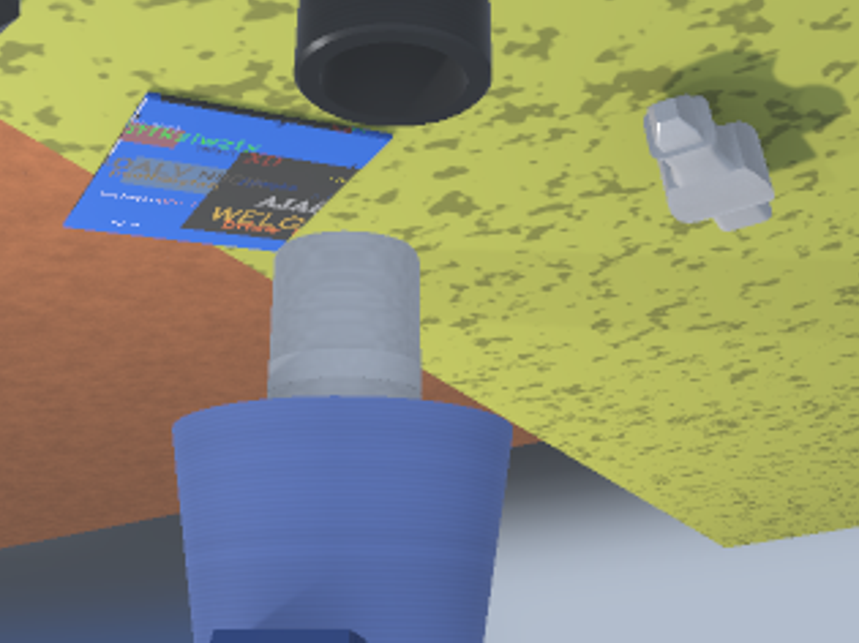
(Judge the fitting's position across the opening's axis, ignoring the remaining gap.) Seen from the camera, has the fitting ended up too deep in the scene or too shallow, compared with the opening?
Too deep
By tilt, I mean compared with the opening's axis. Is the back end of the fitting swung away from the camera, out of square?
Yes
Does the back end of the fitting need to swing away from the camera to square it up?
No
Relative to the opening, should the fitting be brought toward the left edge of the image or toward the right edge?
It should be brought toward the right edge.
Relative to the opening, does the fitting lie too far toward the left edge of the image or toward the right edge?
It lies too far toward the left edge.
